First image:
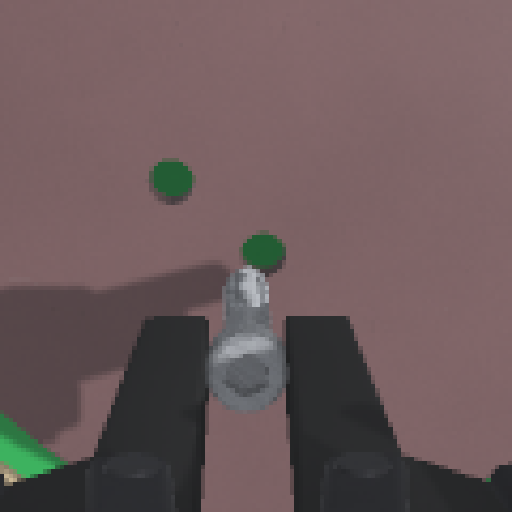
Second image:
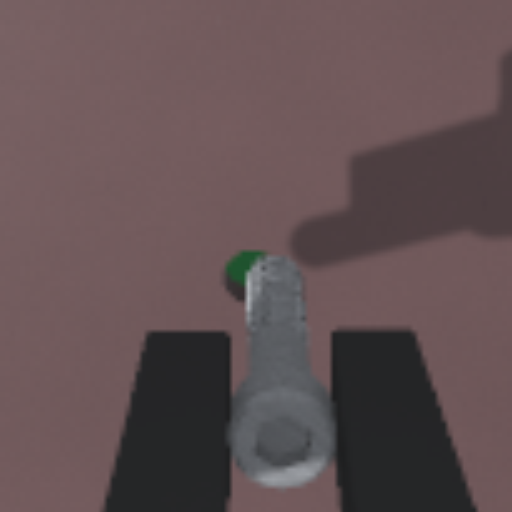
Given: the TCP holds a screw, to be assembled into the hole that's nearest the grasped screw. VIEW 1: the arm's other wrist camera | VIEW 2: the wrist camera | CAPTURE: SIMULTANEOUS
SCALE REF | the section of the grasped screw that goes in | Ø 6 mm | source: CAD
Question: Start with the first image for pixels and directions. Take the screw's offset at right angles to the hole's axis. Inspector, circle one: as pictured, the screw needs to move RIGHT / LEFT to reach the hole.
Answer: Right
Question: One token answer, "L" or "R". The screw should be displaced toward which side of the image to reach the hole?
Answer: R
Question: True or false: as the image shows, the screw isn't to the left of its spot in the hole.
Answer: False
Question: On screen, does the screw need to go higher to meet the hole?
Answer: Yes
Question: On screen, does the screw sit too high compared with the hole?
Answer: No
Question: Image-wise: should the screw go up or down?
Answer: Up
